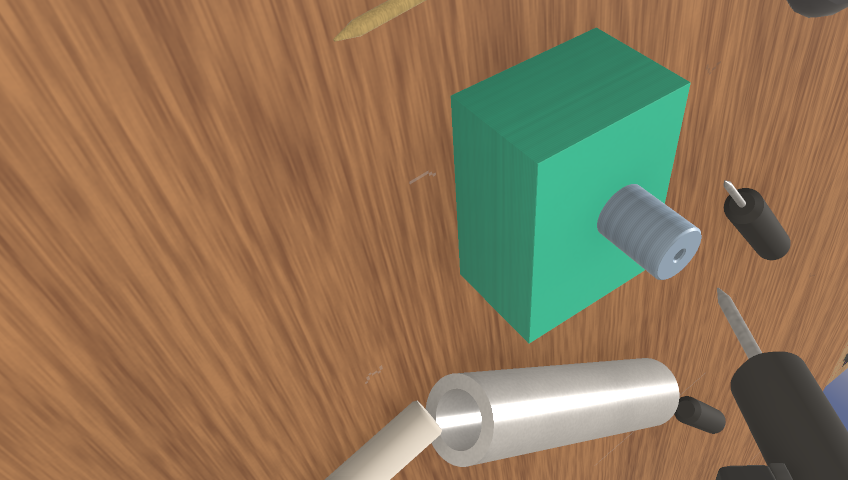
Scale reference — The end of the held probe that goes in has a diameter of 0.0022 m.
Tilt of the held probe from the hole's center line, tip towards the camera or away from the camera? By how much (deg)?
away, 30°
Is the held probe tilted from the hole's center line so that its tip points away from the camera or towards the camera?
away
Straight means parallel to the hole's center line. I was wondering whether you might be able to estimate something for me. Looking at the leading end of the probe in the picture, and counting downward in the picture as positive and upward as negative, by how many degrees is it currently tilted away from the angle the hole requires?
-16°
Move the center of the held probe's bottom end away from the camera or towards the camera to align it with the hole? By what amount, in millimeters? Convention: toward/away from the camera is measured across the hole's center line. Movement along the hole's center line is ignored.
0 mm
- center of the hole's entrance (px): [679, 255]
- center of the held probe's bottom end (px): [717, 288]
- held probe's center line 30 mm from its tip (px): [792, 422]
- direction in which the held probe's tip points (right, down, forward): [-0.03, -0.57, 0.82]
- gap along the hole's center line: 9 mm
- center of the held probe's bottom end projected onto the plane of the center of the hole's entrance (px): [678, 258]
